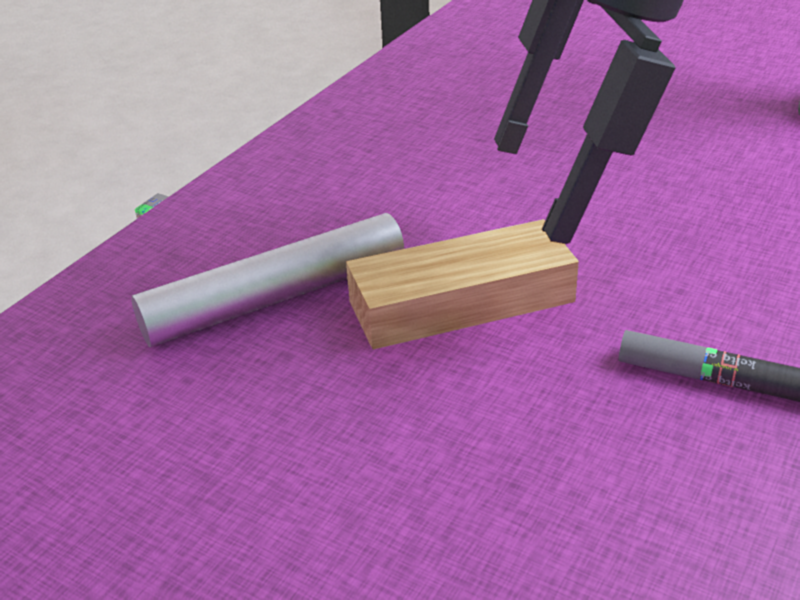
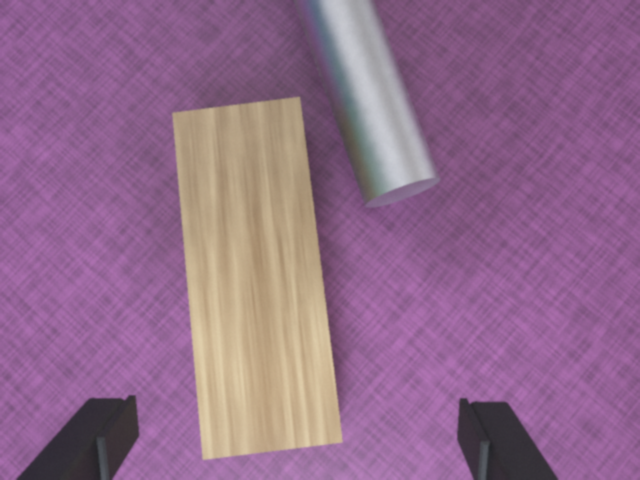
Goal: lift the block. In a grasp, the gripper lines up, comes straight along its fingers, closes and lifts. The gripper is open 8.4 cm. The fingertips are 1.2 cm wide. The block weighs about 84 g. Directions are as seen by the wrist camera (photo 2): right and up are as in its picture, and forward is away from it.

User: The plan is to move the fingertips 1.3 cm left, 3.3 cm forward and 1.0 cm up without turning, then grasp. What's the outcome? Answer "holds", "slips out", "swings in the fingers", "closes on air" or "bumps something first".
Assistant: holds

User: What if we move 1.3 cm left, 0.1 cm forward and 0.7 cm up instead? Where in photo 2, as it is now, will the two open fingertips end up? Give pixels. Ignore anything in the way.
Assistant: (90, 387) and (407, 389)
